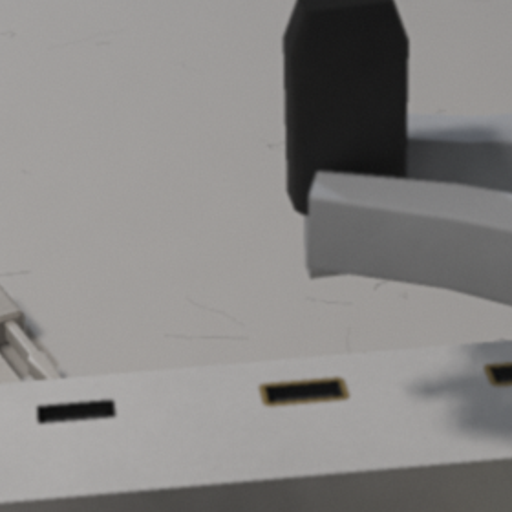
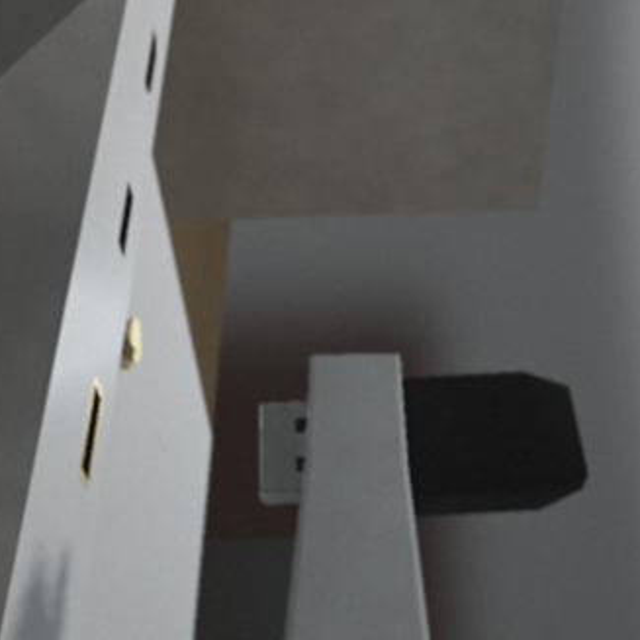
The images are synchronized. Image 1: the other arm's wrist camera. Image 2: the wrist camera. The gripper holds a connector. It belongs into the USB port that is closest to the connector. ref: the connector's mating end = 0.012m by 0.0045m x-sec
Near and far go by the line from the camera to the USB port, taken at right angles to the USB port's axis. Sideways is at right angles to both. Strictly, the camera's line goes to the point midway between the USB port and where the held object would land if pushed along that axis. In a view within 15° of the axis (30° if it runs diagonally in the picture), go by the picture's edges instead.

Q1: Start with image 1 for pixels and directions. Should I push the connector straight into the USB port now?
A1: No. Shift the connector 0.59 cm left and 0.26 cm away from the camera. Then push it straight in.
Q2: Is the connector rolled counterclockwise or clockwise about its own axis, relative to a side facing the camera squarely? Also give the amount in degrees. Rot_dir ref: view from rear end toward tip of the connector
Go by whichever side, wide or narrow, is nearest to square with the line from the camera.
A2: counterclockwise, 12.4°
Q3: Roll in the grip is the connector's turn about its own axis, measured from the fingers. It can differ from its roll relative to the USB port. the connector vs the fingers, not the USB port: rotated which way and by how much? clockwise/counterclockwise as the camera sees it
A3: counterclockwise, 20.6°
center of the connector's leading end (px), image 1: (346, 267)
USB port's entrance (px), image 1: (303, 391)
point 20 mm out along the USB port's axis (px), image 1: (306, 285)
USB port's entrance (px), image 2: (91, 431)
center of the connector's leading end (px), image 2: (261, 453)
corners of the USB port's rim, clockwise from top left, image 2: (94, 383), (101, 398), (88, 481), (80, 467)
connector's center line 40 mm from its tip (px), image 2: (555, 437)
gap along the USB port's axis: 2.49 cm
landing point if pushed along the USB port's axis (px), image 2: (79, 457)
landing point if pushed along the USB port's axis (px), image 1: (340, 402)
